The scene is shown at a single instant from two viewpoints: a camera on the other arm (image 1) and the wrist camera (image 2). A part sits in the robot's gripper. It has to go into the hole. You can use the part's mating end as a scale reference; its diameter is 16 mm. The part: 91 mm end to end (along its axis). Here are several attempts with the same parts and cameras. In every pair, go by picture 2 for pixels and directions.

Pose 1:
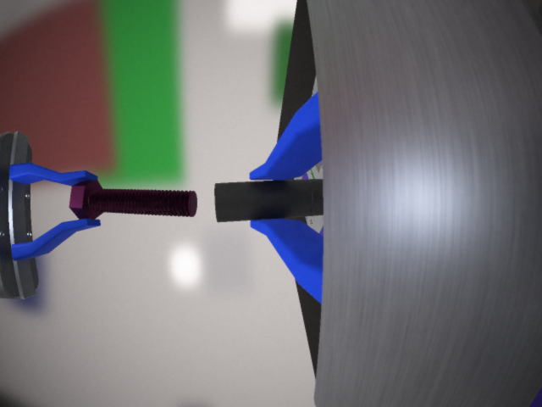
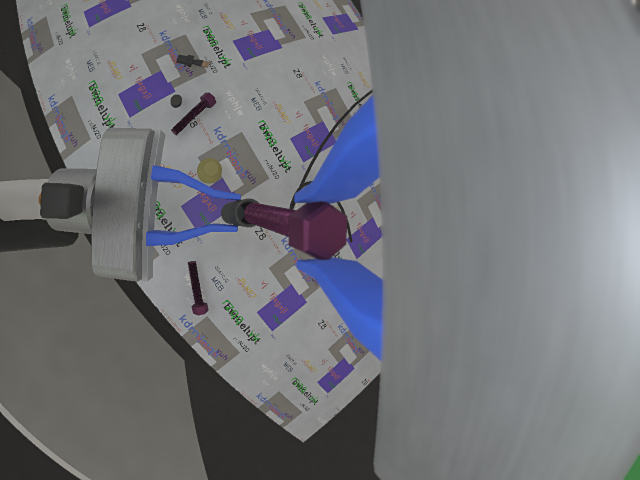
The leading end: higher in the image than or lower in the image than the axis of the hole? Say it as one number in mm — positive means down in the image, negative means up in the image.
0
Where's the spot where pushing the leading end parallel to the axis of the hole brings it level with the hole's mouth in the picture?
[249, 213]
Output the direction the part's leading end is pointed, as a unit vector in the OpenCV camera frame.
[-0.58, -0.18, 0.79]

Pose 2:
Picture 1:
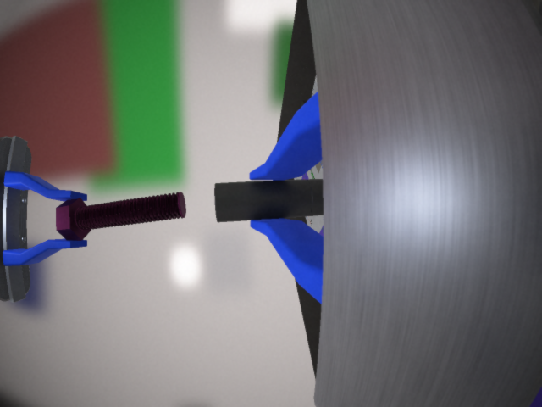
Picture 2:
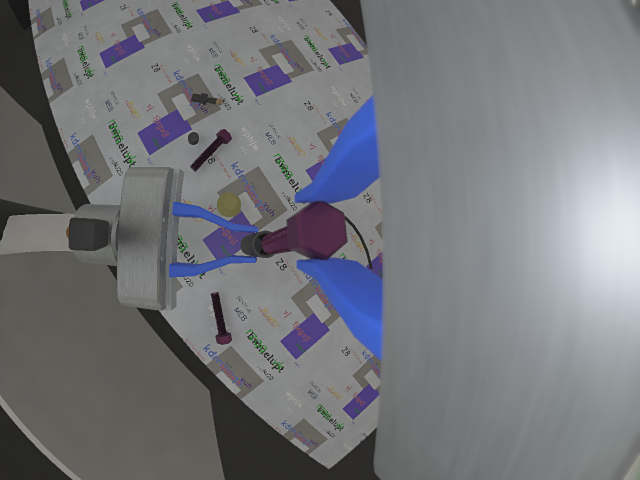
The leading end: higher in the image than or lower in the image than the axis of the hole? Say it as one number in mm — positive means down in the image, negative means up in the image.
0
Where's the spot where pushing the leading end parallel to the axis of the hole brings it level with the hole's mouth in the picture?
[265, 244]
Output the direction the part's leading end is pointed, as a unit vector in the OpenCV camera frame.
[-0.43, 0.09, 0.90]

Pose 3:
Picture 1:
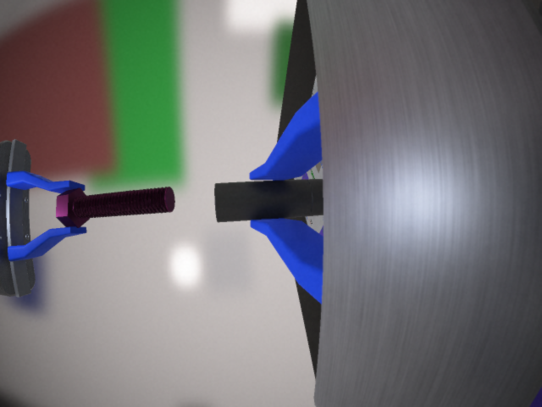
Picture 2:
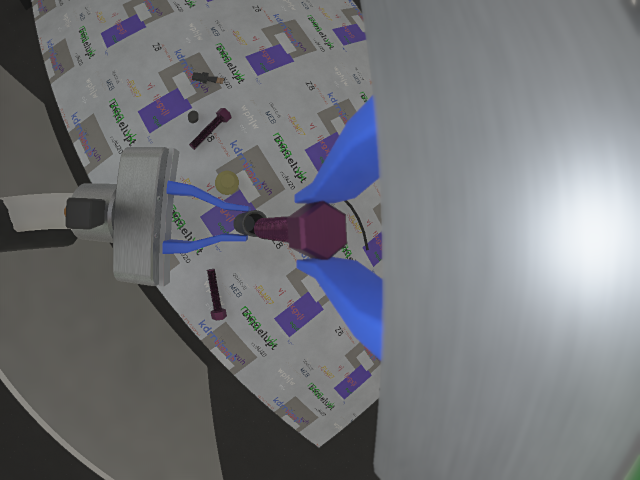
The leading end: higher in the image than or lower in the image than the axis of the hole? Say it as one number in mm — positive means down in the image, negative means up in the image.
4
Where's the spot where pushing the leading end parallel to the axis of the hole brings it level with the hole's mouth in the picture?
[256, 228]
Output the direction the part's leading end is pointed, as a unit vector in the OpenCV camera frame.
[-0.50, -0.05, 0.87]

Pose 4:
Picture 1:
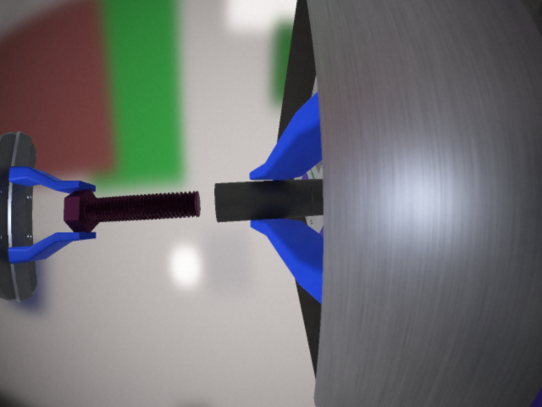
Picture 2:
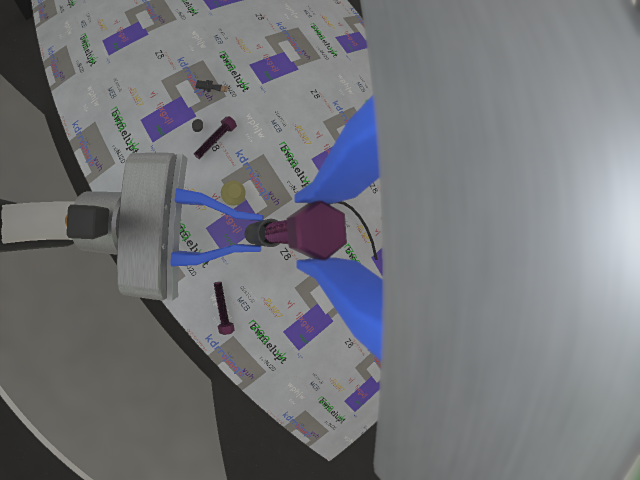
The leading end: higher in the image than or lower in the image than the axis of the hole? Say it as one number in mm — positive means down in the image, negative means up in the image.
0
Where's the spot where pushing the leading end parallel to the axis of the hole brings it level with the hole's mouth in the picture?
[271, 232]
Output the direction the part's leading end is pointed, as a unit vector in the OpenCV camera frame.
[-0.40, -0.01, 0.92]

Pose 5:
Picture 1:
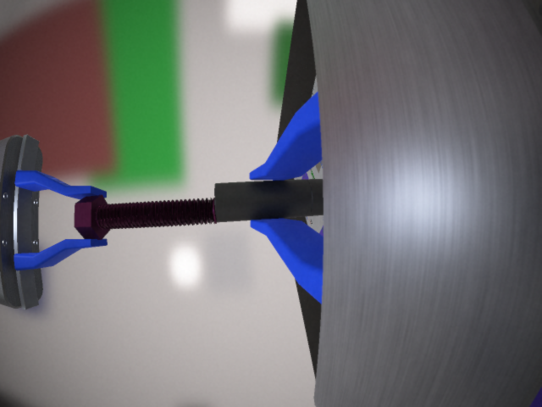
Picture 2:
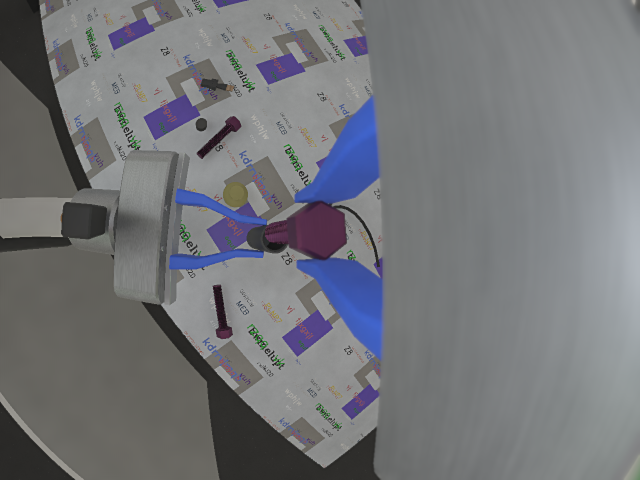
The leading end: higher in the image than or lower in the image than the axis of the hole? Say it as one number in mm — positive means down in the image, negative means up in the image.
-5
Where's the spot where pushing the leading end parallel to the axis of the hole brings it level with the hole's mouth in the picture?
[274, 232]
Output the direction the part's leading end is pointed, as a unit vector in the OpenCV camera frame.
[-0.40, -0.01, 0.92]
